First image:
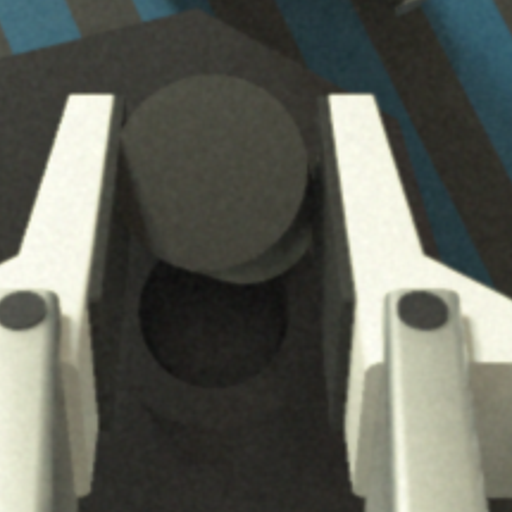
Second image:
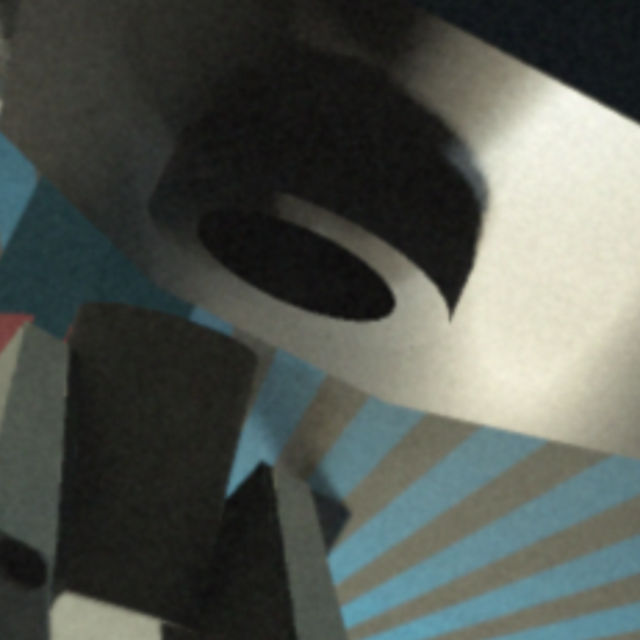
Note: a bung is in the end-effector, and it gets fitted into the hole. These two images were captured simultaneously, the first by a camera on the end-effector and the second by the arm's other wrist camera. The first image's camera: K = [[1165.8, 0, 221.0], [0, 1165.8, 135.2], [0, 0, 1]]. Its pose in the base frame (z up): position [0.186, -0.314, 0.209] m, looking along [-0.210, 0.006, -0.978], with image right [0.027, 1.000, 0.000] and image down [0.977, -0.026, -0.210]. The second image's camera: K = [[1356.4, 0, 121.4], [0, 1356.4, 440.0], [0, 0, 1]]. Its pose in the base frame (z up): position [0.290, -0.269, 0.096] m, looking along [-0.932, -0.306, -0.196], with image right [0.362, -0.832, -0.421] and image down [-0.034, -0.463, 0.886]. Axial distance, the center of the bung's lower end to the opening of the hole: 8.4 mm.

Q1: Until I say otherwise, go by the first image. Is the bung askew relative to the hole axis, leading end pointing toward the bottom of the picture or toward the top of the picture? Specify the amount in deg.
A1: 0°
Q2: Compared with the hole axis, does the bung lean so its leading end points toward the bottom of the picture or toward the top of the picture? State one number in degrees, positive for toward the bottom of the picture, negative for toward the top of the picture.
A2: 0
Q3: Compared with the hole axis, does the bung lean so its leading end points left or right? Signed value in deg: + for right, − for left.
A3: 9
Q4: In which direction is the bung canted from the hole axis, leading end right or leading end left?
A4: right
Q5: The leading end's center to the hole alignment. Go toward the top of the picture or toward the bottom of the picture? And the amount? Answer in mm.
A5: down, 12.7 mm
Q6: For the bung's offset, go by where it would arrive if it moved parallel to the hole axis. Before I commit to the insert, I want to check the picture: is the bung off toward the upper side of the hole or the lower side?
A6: It's off toward the upper side in the picture.
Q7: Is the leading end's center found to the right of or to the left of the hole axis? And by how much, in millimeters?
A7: right, 4.1 mm
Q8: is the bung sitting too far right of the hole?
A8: yes
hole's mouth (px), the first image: [214, 311]
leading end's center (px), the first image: [245, 209]
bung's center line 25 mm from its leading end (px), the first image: [212, 175]
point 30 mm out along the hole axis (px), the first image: [212, 294]
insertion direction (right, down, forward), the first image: [0.00, 0.21, 0.98]
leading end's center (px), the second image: [168, 335]
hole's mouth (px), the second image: [294, 268]
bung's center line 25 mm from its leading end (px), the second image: [98, 572]
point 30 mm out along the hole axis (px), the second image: [164, 552]
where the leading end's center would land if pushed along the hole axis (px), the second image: [201, 265]
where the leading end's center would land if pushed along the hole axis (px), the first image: [243, 218]
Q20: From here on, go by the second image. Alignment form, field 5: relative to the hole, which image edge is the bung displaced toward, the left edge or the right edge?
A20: Left edge
